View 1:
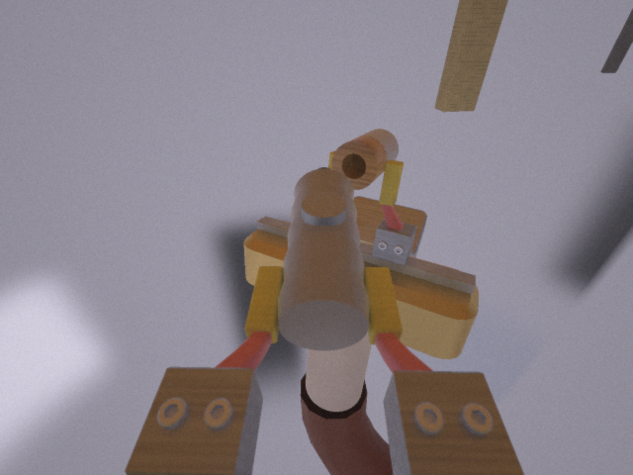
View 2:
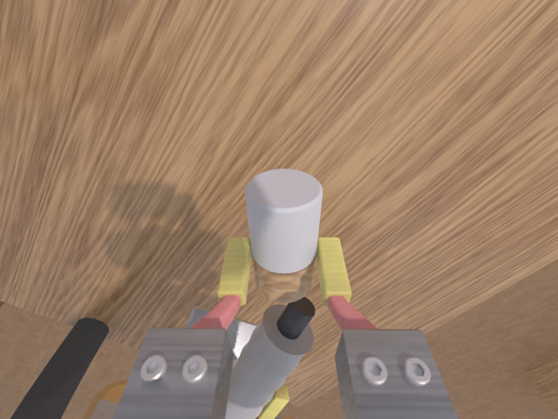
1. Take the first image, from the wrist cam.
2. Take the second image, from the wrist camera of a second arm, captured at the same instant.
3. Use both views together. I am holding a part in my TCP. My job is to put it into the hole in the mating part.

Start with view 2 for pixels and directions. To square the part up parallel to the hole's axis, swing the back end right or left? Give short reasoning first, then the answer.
Tip at [303, 305]
50 mm back along its center line: [253, 377]
If it were straight, that would be at [299, 362]
The difference has a component of 43.5 px left
At about 2.07 px/mm, that's 43.5 / 2.07 = 21.0 mm
Its back end leans asin(21.0 / 50) = 25° that way, so its tip points right
Answer: Right
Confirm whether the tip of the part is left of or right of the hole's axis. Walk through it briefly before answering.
Tip at [303, 305], hole at [283, 276]
Gap along the axis ≈ 13.6 mm
Pushed straight in, it lands at [305, 283]
Its miss has a component of 21.9 px right
Scale that way ≈ 2.8 px/mm
Offset = 21.9 / 2.8 = 7.8 mm
Answer: Right
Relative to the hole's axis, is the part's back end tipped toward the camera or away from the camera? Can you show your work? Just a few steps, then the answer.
Tip at [303, 305]
50 mm back along its center line: [253, 377]
If it were straight, that would be at [299, 362]
The difference has a component of 24.6 px toward the camera
At about 2.28 px/mm, that's 24.6 / 2.28 = 10.8 mm
Its back end leans asin(10.8 / 50) = 12° that way, so its tip points away from the camera
Answer: Toward
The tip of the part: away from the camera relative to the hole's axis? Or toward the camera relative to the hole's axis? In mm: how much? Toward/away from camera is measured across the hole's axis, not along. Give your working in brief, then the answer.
View 2: tip at [303, 305], hole at [283, 276]
View 1: tip at [324, 178], hole at [353, 166]
Let g be the gap along the axis, d the offset away from view 2's camera, and s the offset to the right in view 2
s ≈ 7.8 mm
In view 2 it looks 10.6 mm out along the axis: 0.61 g - 0.79 d + 0.05 s = 10.6
In view 1 it looks -2.9 mm across the axis (down is positive): -0.79 d - 0.61 s = -2.9
Solving: g = 13.7 mm, d = -2.4 mm
Answer: Toward, 2.4 mm
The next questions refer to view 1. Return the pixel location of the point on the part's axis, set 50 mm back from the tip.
[323, 266]
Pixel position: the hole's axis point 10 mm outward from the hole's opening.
[345, 172]
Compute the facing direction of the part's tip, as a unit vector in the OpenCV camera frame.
[0.02, -0.65, 0.76]
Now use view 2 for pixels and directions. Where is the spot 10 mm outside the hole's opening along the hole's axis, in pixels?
[283, 293]
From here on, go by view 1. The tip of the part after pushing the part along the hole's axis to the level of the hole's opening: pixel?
[337, 170]
